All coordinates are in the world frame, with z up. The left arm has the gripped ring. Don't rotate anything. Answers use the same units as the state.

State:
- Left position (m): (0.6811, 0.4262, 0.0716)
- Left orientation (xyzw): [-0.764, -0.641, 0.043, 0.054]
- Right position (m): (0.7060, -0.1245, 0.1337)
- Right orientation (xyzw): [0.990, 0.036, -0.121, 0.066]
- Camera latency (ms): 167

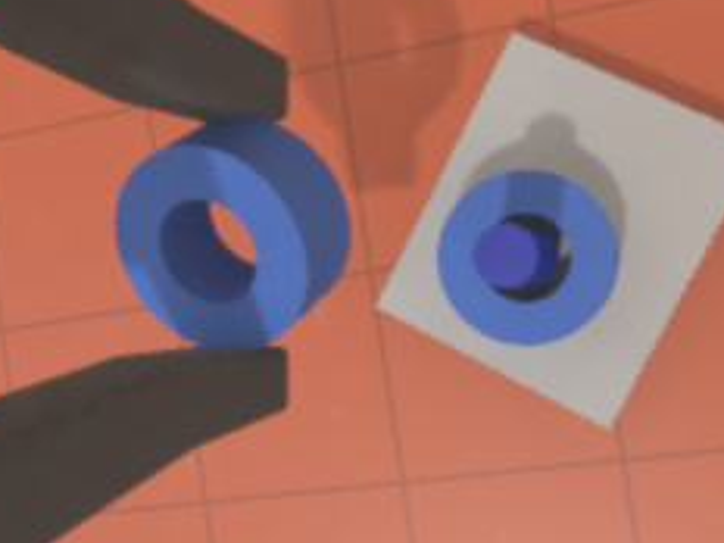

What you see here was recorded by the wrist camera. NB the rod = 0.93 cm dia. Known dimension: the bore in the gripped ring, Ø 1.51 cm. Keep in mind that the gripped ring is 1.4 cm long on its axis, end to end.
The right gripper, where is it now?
(0.7060, -0.1245, 0.1337)

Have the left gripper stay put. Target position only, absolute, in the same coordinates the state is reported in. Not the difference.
(0.6811, 0.4262, 0.0716)

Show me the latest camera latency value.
167 ms
